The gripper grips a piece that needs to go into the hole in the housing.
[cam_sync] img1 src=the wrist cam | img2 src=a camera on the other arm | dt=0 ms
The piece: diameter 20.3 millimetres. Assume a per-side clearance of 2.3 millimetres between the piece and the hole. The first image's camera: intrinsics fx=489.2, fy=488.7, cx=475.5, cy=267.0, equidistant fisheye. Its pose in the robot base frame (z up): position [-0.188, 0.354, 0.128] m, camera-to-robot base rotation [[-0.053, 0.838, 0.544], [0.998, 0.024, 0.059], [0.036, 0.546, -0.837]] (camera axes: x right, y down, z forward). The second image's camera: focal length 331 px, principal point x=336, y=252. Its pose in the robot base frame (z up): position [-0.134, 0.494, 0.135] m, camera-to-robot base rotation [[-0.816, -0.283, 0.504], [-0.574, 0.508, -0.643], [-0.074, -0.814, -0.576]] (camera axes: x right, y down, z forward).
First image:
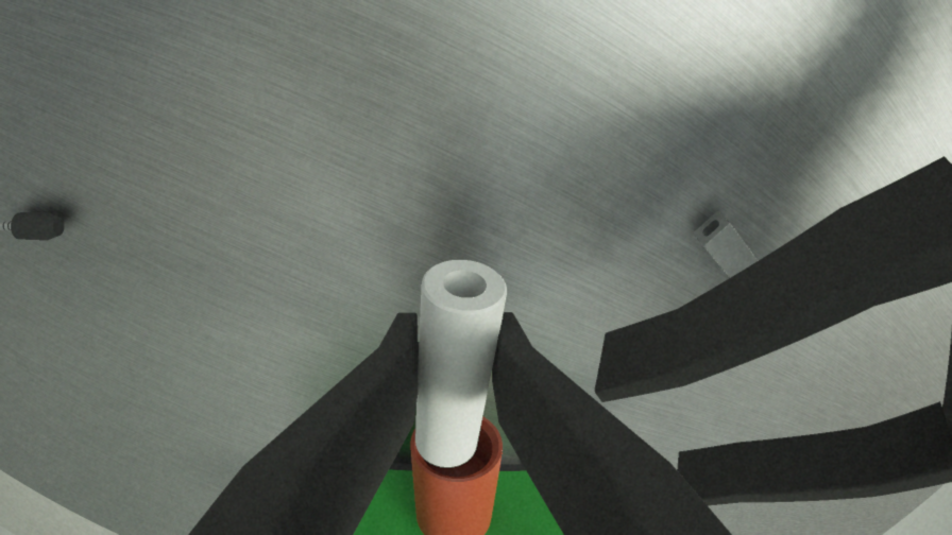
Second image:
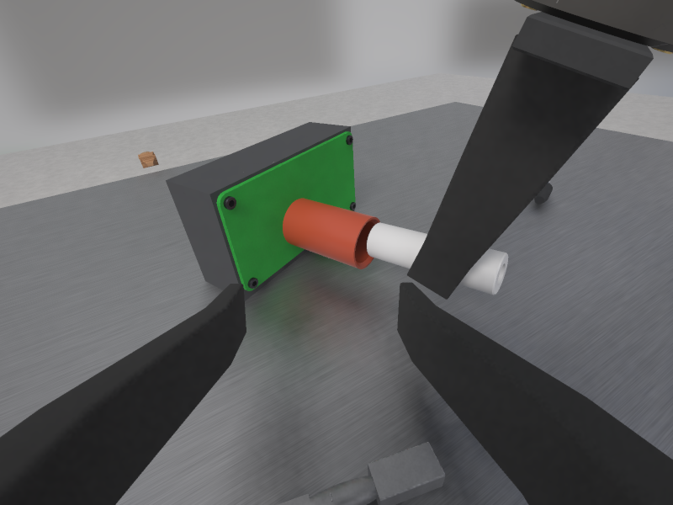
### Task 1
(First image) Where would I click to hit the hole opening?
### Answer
x=456, y=443
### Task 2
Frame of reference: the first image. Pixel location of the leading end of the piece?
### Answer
x=446, y=441
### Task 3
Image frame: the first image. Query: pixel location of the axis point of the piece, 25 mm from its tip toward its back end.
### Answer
x=451, y=395
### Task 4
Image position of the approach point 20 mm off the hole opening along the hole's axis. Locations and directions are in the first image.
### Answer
x=458, y=406
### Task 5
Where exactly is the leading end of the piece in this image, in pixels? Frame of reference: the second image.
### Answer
x=376, y=239
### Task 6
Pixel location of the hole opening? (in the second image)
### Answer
x=368, y=243
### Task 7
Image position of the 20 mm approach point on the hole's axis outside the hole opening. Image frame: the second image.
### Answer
x=400, y=253
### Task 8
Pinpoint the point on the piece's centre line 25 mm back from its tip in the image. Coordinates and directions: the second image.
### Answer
x=416, y=251
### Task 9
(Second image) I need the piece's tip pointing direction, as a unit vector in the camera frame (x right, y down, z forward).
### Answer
[-0.78, -0.26, 0.57]
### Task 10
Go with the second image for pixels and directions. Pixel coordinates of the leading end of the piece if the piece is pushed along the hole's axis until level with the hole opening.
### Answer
x=371, y=238
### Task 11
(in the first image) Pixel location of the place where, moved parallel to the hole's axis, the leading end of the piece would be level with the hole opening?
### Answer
x=446, y=446
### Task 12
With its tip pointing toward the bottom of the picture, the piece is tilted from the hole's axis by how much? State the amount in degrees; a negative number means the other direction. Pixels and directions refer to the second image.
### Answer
1
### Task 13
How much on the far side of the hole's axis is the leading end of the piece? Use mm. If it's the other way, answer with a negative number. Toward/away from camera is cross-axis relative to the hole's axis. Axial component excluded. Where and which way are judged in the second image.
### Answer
2.0
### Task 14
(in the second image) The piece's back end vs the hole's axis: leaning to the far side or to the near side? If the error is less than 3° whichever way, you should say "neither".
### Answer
Near side
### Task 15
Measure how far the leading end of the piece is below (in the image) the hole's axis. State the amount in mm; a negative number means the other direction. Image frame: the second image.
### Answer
-3.3
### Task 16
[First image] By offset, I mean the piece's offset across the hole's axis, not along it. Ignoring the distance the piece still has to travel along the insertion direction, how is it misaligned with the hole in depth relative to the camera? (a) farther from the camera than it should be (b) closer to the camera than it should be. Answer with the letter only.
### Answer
b
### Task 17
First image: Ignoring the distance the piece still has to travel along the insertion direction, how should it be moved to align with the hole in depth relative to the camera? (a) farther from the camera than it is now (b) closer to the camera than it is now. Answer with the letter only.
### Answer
a
